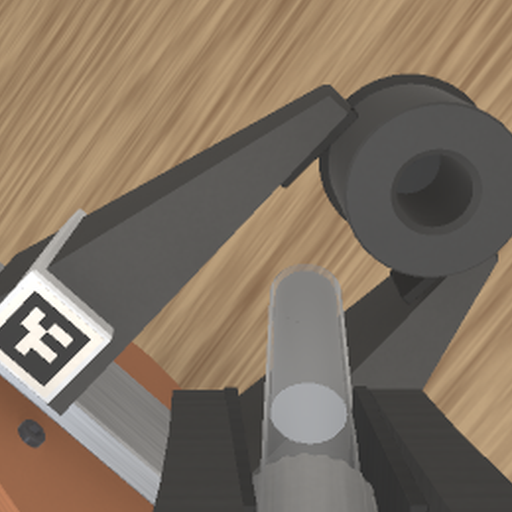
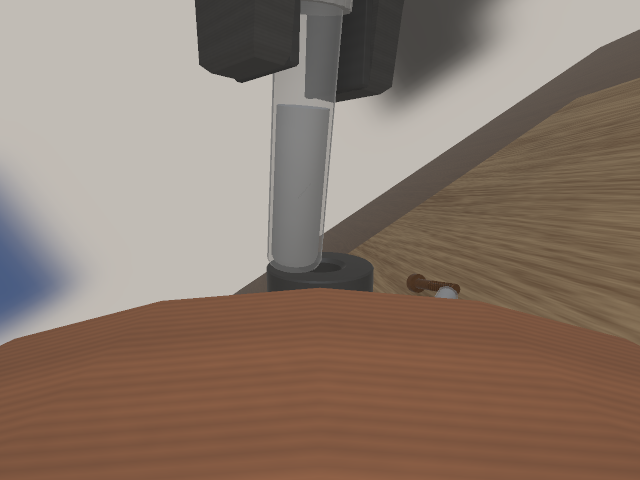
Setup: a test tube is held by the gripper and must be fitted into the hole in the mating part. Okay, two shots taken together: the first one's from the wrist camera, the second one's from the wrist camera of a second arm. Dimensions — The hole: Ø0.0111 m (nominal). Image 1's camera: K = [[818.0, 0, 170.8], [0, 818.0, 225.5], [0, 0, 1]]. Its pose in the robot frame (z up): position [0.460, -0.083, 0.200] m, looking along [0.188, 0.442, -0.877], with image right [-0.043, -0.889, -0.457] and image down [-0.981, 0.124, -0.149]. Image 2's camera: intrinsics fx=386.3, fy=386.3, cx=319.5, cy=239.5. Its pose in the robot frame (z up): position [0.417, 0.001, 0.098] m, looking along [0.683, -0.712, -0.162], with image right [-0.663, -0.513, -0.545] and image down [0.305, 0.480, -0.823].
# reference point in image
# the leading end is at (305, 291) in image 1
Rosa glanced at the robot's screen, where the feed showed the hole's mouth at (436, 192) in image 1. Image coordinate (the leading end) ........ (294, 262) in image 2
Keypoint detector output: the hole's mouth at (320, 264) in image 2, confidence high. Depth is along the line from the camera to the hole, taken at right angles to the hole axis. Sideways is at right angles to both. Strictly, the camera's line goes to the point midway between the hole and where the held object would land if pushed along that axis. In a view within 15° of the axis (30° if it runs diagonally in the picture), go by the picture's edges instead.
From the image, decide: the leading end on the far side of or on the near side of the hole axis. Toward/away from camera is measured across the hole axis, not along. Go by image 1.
Far side
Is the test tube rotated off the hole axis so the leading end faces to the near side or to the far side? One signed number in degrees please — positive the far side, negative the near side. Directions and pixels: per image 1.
-7
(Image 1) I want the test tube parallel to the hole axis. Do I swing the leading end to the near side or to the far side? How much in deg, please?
Far side, 7°
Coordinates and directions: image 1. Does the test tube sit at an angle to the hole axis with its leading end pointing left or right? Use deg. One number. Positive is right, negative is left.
7
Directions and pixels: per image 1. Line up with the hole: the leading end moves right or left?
Right
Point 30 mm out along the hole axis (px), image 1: (496, 256)
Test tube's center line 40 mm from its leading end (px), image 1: (310, 489)
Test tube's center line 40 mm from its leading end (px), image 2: (308, 22)
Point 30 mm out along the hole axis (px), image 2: (320, 141)
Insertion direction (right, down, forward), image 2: [0.00, 0.98, 0.22]
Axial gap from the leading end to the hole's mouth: 7 mm
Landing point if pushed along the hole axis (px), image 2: (294, 297)
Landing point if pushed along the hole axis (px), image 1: (302, 274)
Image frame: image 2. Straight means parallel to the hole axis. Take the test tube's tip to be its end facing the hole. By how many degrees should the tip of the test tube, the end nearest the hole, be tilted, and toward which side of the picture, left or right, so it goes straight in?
4° to the right
